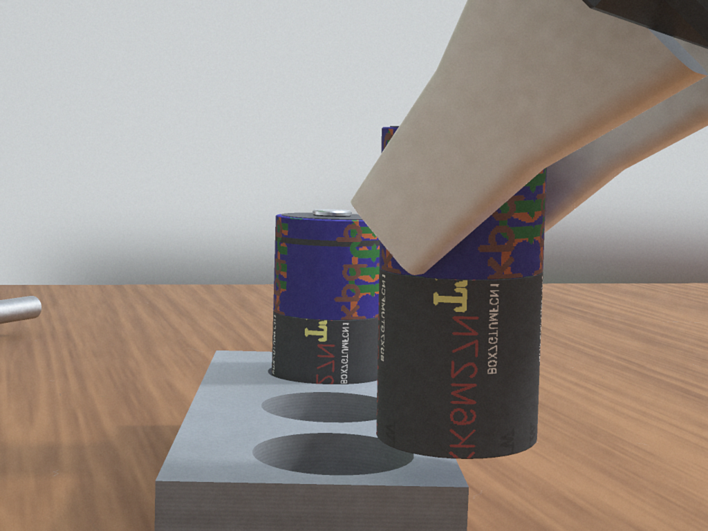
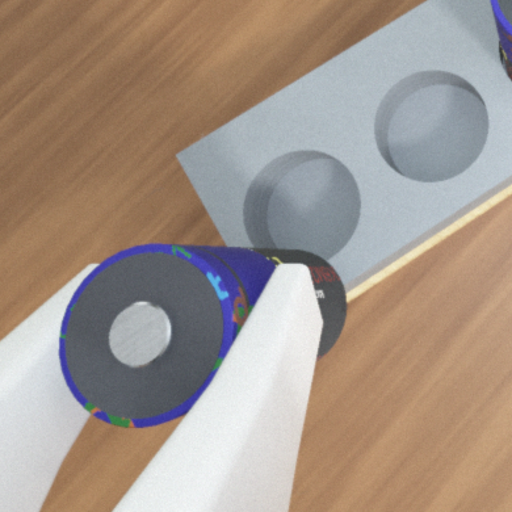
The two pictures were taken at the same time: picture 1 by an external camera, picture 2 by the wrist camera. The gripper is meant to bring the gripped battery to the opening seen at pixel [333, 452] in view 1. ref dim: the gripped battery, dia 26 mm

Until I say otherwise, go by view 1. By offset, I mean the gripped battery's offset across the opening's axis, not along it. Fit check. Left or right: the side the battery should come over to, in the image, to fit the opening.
Left
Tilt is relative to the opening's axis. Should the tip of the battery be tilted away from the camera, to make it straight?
No
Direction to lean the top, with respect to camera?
Away from the camera.
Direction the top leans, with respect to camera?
Toward the camera.
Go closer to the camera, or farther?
Farther.
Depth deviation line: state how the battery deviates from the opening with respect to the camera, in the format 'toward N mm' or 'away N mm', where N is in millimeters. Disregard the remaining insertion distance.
toward 10.1 mm
